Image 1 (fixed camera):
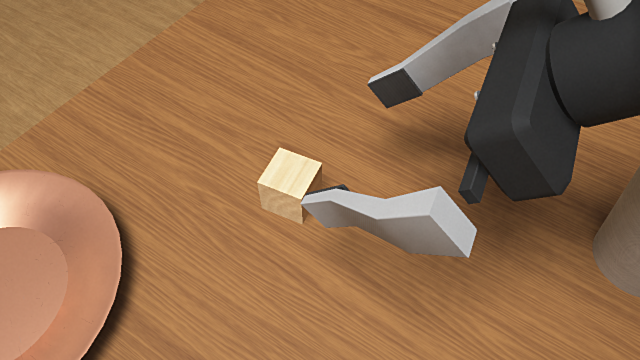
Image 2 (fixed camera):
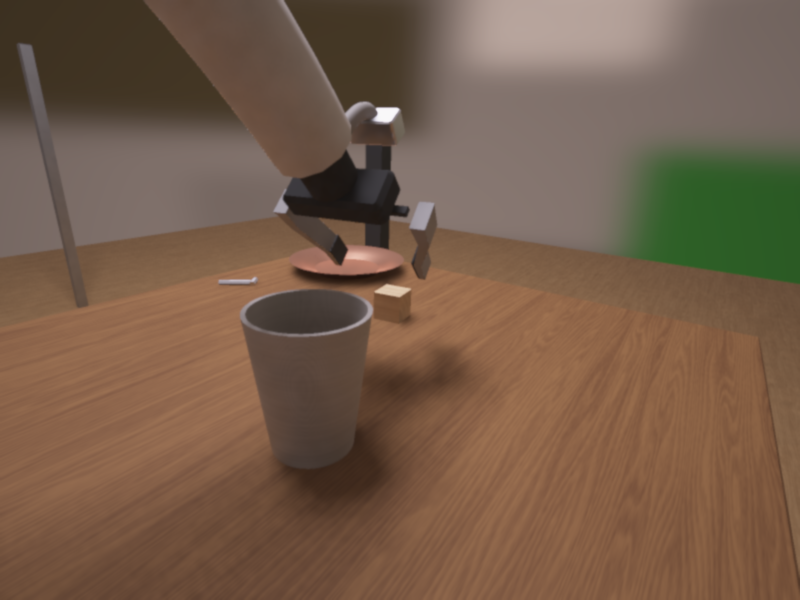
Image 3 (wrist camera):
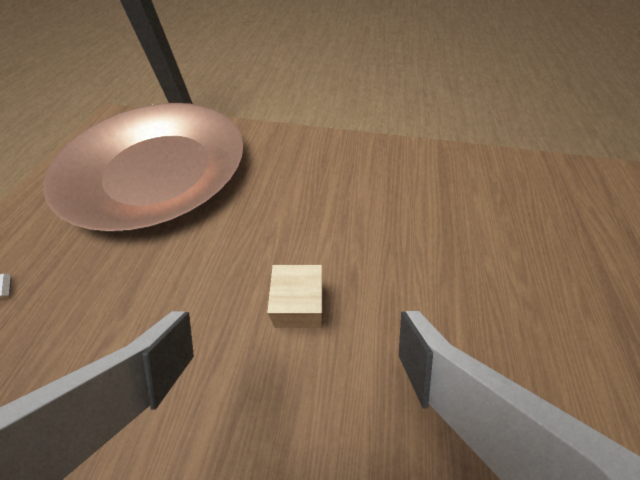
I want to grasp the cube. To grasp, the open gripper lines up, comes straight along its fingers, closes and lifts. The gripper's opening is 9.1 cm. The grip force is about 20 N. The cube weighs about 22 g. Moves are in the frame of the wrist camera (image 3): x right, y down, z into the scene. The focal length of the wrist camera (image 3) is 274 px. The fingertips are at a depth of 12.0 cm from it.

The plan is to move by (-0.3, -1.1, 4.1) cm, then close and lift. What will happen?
The fingers miss it, and close on air.

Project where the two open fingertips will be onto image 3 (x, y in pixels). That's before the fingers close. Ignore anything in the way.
(219, 292) and (373, 291)
